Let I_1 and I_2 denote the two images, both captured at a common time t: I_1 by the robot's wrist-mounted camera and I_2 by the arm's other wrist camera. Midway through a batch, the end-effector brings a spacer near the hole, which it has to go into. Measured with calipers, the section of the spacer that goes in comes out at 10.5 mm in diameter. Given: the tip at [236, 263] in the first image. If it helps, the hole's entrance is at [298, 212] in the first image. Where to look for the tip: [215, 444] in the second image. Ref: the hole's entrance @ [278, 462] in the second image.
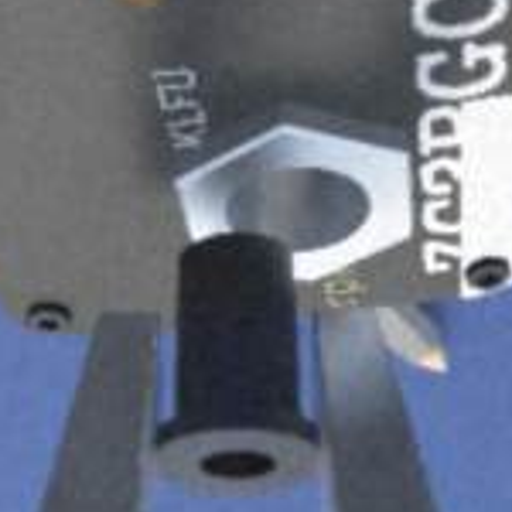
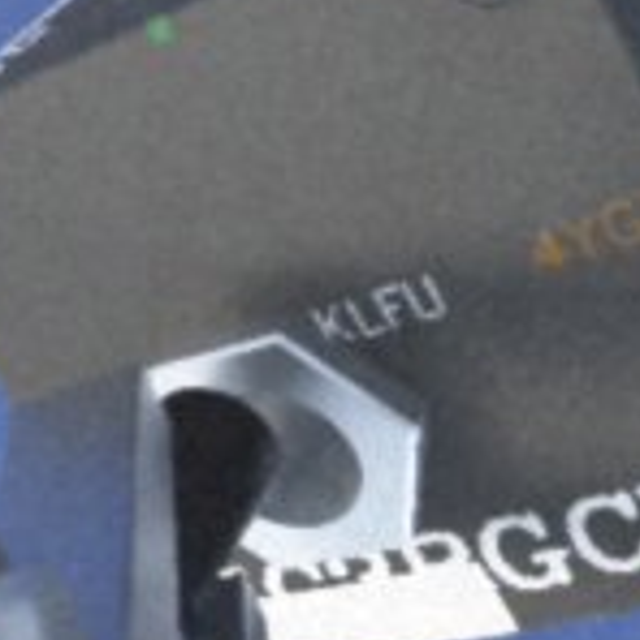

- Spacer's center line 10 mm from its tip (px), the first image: [237, 361]
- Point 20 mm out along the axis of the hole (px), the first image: [311, 406]
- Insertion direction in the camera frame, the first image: [-0.01, -0.66, 0.75]
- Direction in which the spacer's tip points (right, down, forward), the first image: [0.00, -0.68, 0.73]
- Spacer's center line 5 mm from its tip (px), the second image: [185, 487]
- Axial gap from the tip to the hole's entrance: 5 mm
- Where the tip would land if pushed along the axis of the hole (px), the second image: [240, 403]
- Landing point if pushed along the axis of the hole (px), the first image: [235, 219]
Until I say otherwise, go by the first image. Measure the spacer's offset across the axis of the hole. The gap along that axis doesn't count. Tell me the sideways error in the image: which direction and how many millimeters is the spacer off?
Left, 6 mm
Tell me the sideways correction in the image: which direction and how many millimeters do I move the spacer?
Right, 6 mm
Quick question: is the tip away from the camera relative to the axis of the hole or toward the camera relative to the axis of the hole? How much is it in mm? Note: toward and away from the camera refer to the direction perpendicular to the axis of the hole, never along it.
1 mm away
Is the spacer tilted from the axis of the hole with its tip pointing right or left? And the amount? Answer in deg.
1° right
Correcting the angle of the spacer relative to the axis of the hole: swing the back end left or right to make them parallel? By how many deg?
1° right
